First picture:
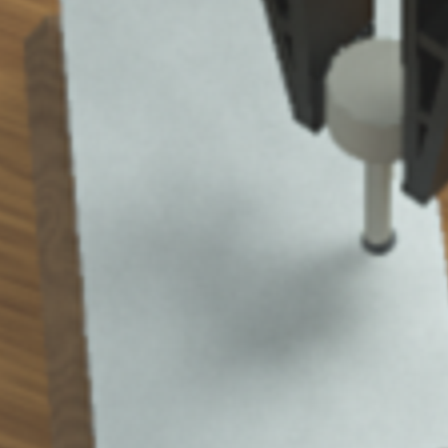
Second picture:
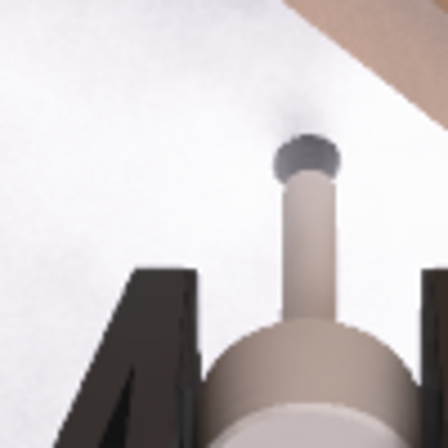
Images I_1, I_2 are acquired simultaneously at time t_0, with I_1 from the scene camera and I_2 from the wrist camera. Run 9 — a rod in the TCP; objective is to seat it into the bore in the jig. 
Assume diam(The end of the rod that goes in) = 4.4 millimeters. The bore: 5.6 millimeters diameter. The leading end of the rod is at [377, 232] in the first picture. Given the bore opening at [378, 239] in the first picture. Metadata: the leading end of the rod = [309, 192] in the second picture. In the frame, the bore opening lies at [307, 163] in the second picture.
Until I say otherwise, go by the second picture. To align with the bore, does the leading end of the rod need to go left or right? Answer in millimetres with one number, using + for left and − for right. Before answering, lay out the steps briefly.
Tip at [309, 192], bore at [307, 163]
Gap along the axis ≈ 3.2 mm
Pushed straight in, it lands at [306, 169]
Its miss has a component of 1.3 px left
Scale that way ≈ 12.06 px/mm
Offset = 1.3 / 12.06 = 0.1 mm
Answer: -0.1

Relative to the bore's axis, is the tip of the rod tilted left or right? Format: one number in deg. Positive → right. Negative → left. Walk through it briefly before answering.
Tip at [309, 192]
30 mm back along its center line: [309, 413]
If it were straight, that would be at [345, 435]
The difference has a component of 32.3 px left
At about 13.85 px/mm, that's 32.3 / 13.85 = 2.3 mm
Its rear end leans asin(2.3 / 30) = 4° that way, so its tip points right
Answer: 4

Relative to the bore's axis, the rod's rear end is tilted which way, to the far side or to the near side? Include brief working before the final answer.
If it were straight, the rod would be seen about 36° from end-on
It's seen about 32° from end-on
Its rear end leans 36 - 32 = 4° to the near side, so its tip points to the far side
Answer: near side
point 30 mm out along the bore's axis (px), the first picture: [387, 145]
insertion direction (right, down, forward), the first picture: [-0.10, 0.50, 0.86]
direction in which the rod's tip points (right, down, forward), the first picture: [-0.07, 0.59, 0.80]
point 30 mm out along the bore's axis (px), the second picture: [341, 400]
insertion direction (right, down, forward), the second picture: [-0.09, -0.58, 0.81]
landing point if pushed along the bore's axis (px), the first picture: [376, 241]
